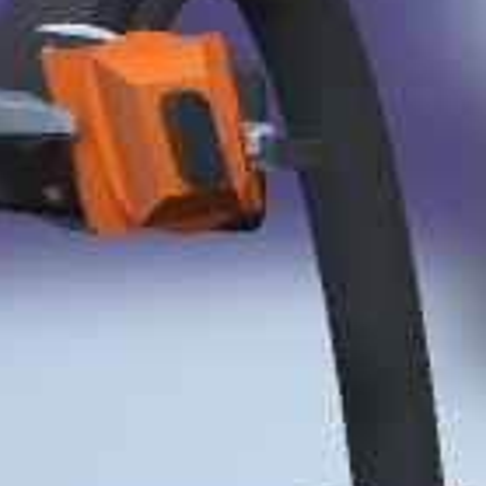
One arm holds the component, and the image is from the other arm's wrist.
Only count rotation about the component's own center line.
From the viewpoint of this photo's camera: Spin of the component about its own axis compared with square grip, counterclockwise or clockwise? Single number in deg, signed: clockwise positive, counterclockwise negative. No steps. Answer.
-15
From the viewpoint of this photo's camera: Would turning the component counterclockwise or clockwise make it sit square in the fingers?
Clockwise
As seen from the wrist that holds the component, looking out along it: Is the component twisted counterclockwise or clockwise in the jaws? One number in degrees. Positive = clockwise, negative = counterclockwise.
15
